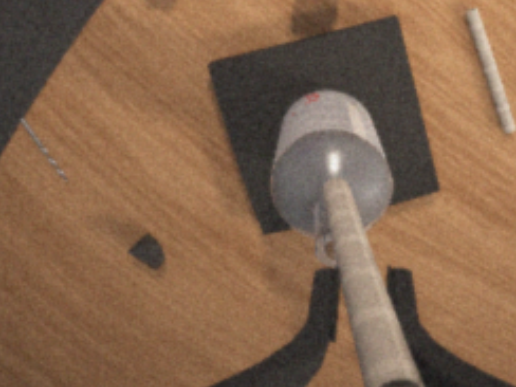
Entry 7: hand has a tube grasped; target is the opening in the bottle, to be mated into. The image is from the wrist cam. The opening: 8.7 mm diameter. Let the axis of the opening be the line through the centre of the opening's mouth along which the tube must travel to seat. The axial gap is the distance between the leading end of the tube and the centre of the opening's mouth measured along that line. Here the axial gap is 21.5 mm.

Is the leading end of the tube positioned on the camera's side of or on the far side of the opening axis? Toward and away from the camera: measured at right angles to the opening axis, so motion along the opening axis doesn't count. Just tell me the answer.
Camera's side
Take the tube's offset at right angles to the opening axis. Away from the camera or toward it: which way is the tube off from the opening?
toward
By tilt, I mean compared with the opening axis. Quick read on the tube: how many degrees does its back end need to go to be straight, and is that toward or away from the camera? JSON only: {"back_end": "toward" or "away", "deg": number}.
{"back_end": "away", "deg": 3.2}
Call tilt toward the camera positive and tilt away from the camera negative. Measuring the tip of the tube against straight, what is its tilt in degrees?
-3.2°
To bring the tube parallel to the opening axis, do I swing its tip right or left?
Right
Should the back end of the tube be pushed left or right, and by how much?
Left, 3.3°
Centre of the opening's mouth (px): (337, 249)
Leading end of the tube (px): (336, 190)
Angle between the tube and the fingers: 9.9°
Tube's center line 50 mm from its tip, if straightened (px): (347, 291)
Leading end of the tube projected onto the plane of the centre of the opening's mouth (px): (333, 163)
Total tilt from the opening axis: 4.6°
